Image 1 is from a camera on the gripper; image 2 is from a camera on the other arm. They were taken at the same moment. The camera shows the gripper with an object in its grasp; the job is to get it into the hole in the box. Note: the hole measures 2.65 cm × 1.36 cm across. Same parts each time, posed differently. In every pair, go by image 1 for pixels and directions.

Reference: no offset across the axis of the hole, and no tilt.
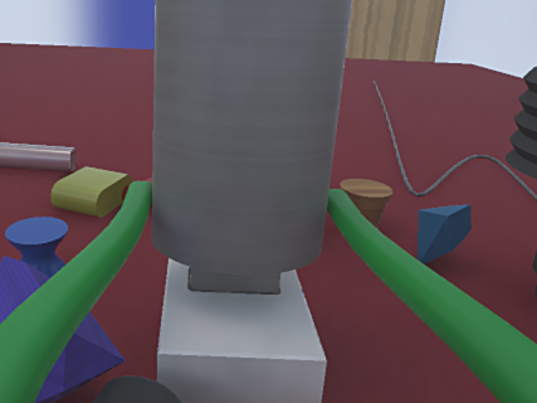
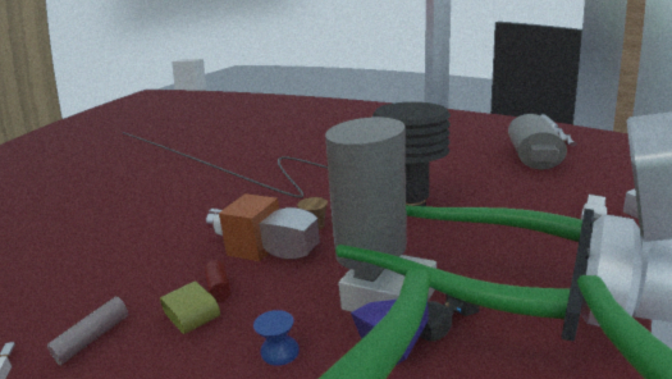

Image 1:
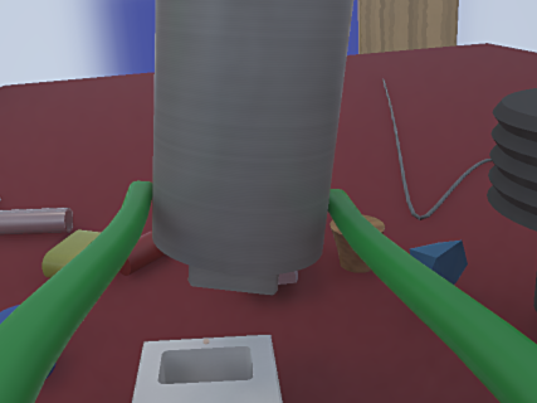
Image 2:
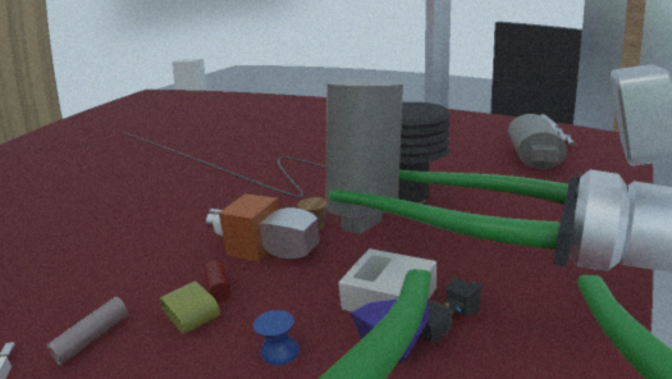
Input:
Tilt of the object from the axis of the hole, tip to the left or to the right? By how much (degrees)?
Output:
Left, 8°
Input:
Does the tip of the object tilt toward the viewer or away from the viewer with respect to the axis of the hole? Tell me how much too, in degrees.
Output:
Away, 1°
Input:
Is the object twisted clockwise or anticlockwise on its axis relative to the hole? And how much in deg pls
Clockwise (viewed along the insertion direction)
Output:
Clockwise, 6°
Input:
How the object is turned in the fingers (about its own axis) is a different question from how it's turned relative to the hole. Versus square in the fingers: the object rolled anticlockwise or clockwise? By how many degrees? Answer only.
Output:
Clockwise, 7°
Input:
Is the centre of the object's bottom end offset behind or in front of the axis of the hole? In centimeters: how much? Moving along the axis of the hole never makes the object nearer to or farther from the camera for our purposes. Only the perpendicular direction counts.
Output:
Behind, 0.97 cm
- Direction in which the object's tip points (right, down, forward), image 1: [-0.04, 0.96, 0.28]

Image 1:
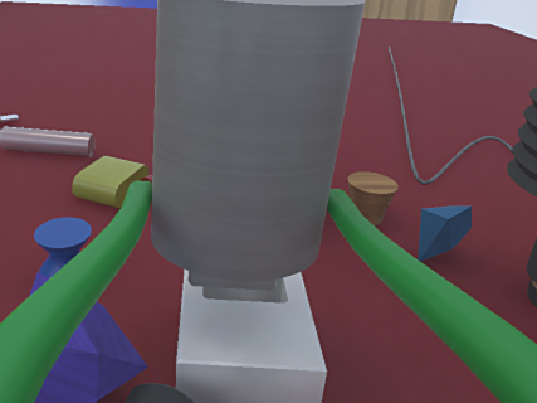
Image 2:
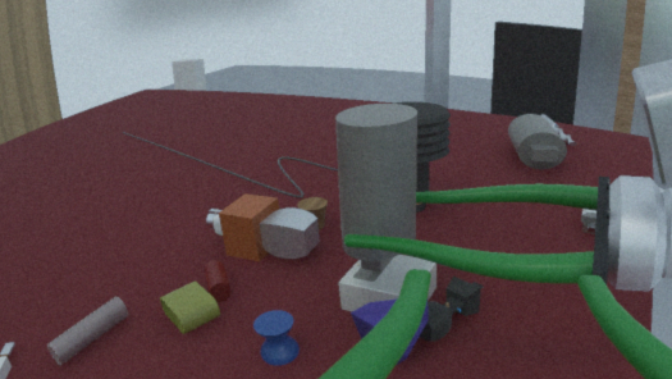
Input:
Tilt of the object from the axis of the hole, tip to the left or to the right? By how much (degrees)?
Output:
Left, 1°
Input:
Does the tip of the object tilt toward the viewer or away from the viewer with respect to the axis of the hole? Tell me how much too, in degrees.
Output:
0°
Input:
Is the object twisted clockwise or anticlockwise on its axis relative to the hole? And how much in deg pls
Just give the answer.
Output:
Anticlockwise, 1°
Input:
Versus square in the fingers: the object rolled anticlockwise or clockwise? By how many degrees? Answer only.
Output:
0°
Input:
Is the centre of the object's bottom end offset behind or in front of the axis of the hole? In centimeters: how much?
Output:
In front, 0.81 cm
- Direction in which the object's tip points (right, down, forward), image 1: [-0.05, 0.92, 0.39]

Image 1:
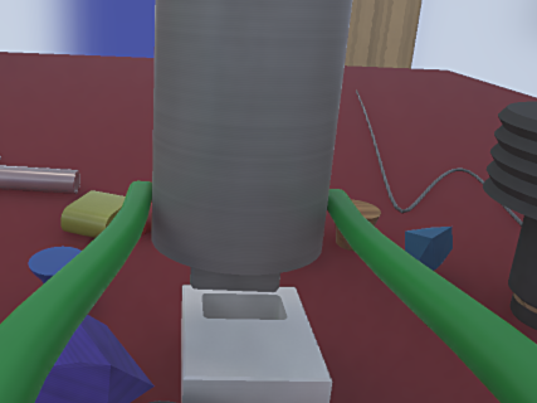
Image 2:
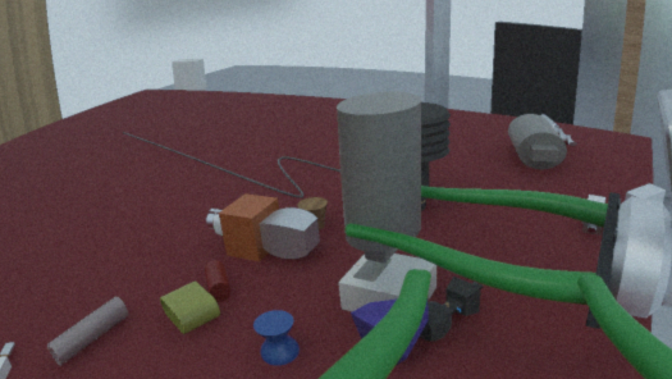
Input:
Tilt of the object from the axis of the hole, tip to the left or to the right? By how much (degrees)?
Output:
0°
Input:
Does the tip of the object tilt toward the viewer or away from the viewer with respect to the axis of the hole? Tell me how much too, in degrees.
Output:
0°
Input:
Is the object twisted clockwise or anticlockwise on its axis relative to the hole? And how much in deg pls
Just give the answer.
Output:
Clockwise, 2°
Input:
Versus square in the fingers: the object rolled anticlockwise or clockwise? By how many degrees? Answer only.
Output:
0°
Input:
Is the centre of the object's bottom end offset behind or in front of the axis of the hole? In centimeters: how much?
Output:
In front, 1.14 cm
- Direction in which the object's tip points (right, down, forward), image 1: [-0.04, 0.96, 0.28]

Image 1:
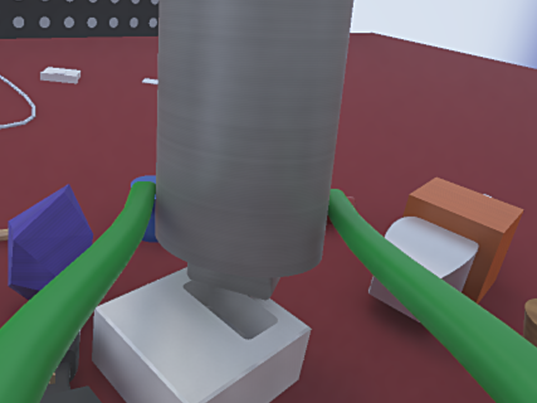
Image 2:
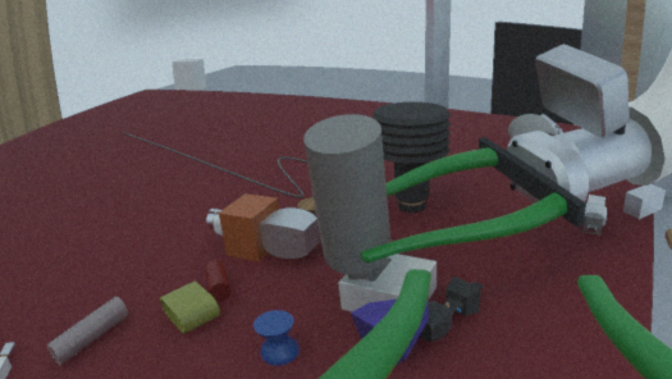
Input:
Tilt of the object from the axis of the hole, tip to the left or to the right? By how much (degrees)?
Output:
Right, 5°
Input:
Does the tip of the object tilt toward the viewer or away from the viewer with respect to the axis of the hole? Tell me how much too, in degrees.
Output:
Toward, 4°
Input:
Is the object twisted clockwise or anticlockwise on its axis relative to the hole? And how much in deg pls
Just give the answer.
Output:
Anticlockwise, 24°
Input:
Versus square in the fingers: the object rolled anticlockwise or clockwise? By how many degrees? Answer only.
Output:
Clockwise, 23°
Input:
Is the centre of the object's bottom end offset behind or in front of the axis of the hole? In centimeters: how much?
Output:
Behind, 0.73 cm
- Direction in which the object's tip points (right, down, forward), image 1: [-0.04, 0.96, 0.28]

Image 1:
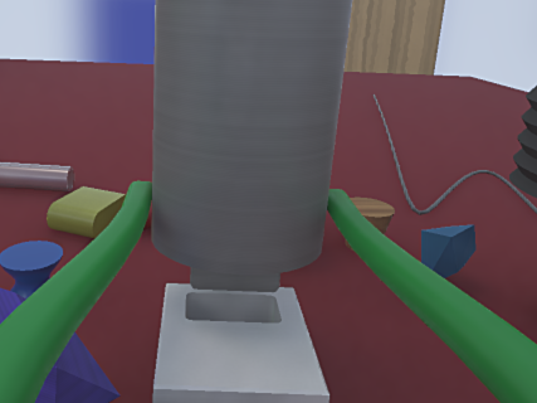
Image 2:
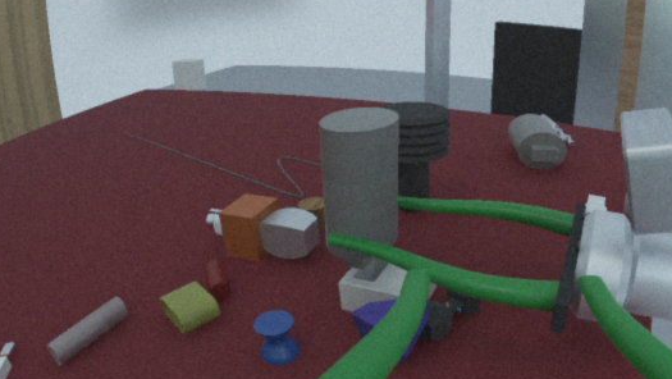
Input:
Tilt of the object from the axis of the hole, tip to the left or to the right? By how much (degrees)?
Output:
Left, 1°
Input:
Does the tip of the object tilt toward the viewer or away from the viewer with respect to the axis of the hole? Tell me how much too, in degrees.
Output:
Away, 1°
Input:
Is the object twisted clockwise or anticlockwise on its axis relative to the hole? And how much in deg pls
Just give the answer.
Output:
0°
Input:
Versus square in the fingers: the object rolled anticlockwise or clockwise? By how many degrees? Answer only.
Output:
0°
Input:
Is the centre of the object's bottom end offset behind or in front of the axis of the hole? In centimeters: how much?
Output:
Behind, 0.59 cm
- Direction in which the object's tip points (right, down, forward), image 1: [-0.04, 0.96, 0.28]
